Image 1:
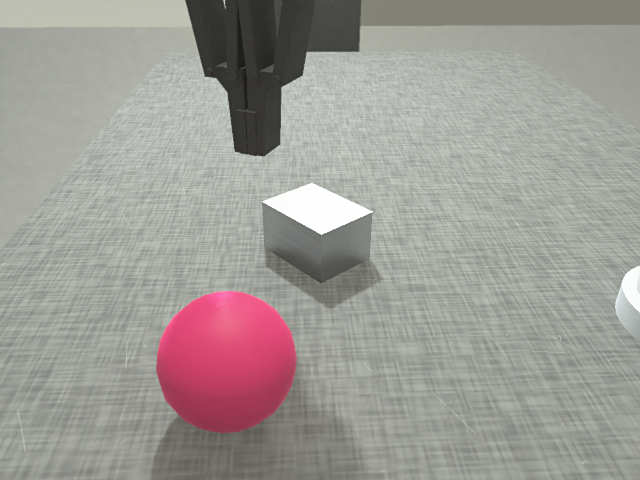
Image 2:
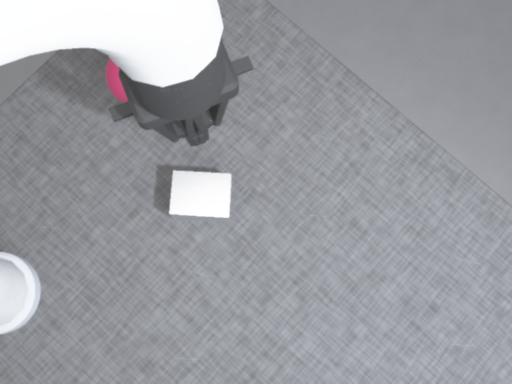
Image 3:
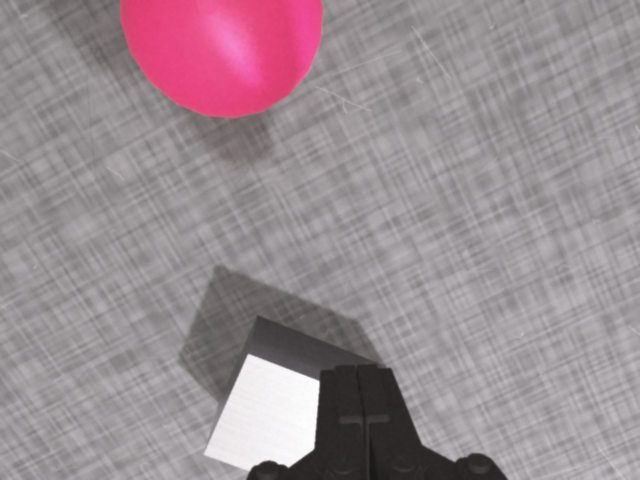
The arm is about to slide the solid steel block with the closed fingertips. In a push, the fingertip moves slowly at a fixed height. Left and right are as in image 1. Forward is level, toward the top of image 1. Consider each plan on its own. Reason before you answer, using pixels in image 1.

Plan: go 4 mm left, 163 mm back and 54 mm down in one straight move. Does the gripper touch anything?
Path of the gripper's tip: (257, 147) to (216, 420)
Height above the table: 97 mm to 43 mm
After 102 mm, a finger hits the ball at (230, 297).
Answer: Yes

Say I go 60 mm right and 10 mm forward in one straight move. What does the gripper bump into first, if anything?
Path of the gripper's tip: (257, 147) to (355, 142)
Height above the table: 97 mm to 97 mm
Nothing is in the way.
Answer: Nothing
